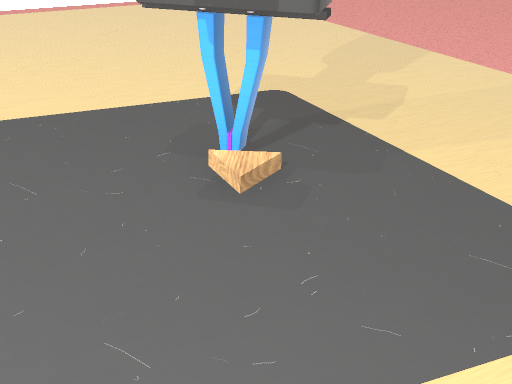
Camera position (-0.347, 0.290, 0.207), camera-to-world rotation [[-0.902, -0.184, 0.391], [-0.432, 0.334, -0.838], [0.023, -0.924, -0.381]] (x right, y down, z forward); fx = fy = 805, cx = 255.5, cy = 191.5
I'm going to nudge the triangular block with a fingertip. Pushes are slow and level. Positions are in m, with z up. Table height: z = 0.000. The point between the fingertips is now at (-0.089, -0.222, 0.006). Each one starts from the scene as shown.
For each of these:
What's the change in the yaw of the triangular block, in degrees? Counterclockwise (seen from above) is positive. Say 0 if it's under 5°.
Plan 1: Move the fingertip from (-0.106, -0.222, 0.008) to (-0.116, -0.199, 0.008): -14
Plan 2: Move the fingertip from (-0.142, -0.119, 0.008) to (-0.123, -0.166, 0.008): 0
